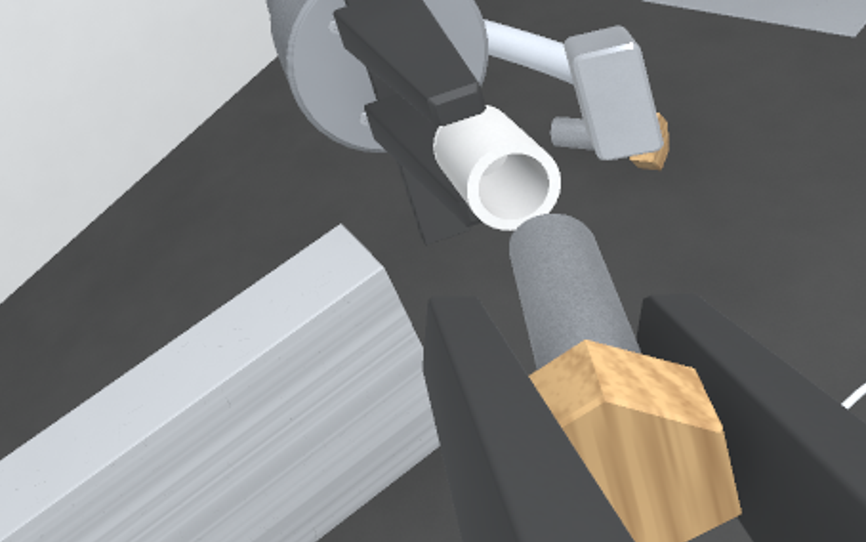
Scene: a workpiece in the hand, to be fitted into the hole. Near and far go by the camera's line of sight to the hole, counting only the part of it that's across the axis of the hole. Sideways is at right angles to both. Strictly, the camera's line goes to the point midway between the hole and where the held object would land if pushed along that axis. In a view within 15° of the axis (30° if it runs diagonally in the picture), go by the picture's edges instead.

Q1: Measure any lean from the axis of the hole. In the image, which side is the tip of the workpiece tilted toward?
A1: Right
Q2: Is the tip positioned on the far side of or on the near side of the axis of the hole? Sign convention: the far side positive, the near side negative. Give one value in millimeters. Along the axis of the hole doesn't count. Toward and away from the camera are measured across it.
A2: -8.3
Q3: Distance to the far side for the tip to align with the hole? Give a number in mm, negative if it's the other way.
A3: 8.3
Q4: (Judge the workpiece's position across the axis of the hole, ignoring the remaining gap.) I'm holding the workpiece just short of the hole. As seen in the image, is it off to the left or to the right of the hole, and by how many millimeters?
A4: To the left, 2.3 mm
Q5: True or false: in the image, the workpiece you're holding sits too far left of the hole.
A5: True
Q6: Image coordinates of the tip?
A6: x=552, y=248
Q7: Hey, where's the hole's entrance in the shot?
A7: x=513, y=187
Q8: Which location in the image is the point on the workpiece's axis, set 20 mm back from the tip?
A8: x=578, y=331
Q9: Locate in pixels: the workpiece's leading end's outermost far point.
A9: x=576, y=277
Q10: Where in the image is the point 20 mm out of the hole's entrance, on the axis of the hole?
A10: x=554, y=231
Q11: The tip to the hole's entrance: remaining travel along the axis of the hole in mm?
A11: 34.8 mm
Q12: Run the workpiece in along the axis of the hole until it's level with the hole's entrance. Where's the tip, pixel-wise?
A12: x=481, y=166
